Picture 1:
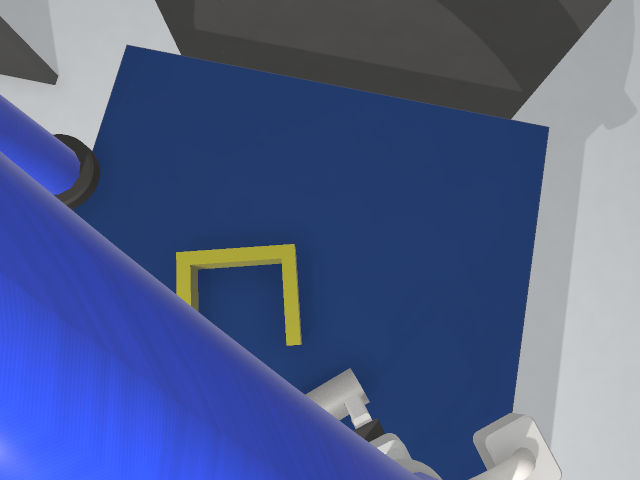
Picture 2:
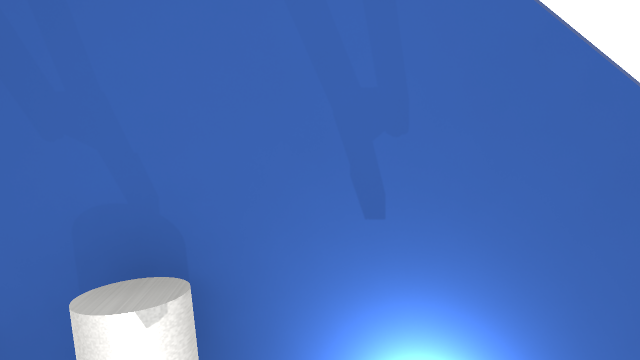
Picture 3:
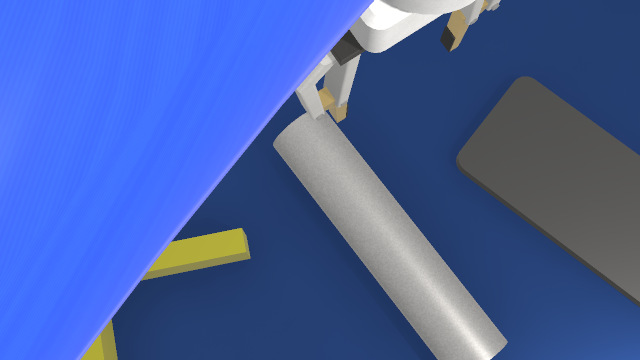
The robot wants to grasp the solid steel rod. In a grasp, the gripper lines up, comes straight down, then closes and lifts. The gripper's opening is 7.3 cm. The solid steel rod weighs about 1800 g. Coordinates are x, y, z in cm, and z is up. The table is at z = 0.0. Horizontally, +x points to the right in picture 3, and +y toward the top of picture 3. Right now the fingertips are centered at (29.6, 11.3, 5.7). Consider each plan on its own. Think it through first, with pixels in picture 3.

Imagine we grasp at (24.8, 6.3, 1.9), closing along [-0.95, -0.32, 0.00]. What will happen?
Open fingertips: (258, 191) and (368, 155)
Their height above the table: 1.9 cm
Way in: clear.
The fingers overlap it by 2.1 cm from their tips.
Width at the pads: 4.5 cm
Once gripped, the pads press on it about 20° from head-on.
Weight: about 1800 g
Center of mass: (387, 241), 5.9 cm horizontally from the middle of where it's gripped
That's more twist than the pads can resist.
Answer: It swings in the fingers, since they grip too far from its center of mass.

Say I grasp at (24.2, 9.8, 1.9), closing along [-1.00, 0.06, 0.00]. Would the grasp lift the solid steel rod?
Open fingertips: (248, 115) and (362, 122)
Their height above the table: 1.9 cm
Way in: clear.
The fingers overlap it by 2.0 cm from their tips.
They meet a corner or a slope.
That's too steep for friction to hold.
Answer: No.

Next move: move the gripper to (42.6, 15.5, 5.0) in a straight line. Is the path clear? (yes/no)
Path of the gripper's tip: (394, 78) to (602, 16)
Height above the table: 5.7 cm to 5.0 cm
Nothing is in the way.
Answer: yes
